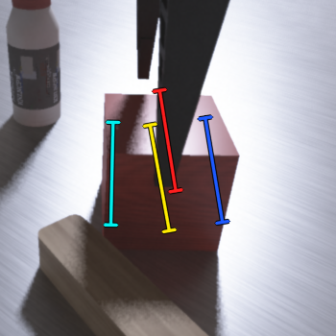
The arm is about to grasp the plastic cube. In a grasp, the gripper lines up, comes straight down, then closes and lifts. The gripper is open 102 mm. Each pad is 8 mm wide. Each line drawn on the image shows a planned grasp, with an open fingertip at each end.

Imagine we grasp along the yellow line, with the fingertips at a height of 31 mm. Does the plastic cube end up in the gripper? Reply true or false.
true
